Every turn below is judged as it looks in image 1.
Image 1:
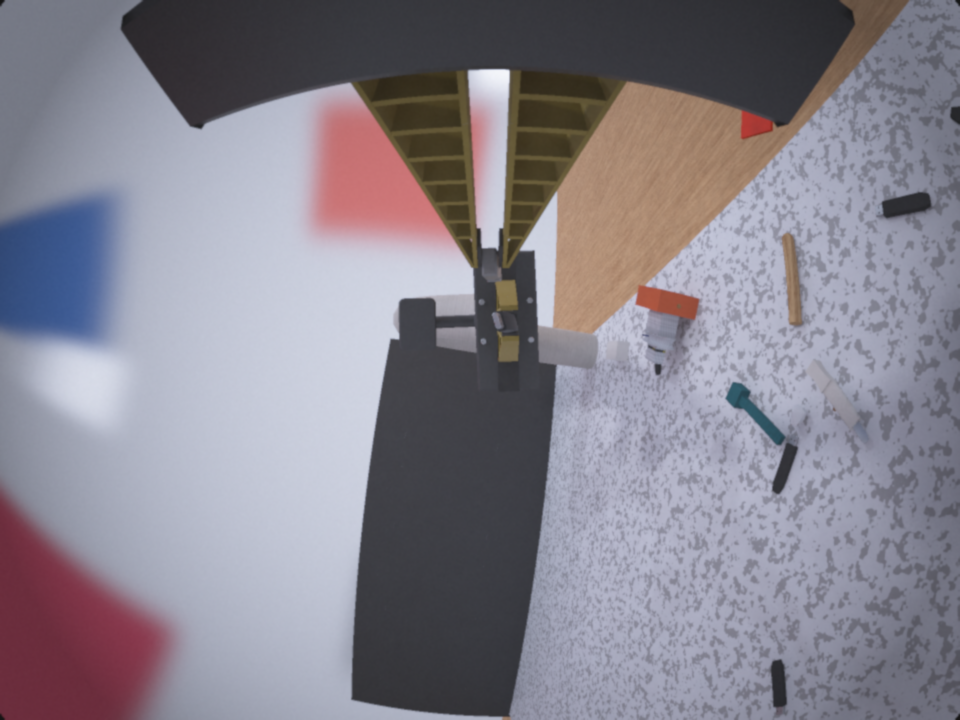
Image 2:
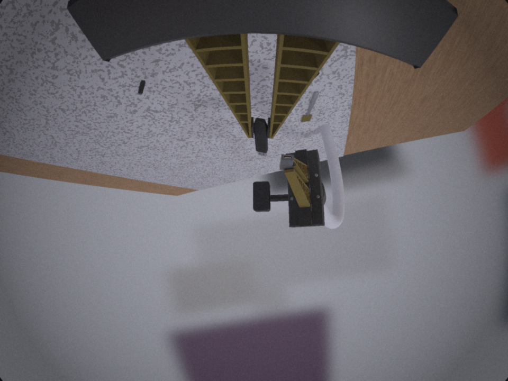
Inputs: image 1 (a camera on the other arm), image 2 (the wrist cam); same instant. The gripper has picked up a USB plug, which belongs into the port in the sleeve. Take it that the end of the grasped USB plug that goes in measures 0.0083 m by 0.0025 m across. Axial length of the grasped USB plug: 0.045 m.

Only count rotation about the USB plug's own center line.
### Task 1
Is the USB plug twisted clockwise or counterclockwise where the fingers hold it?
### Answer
counterclockwise
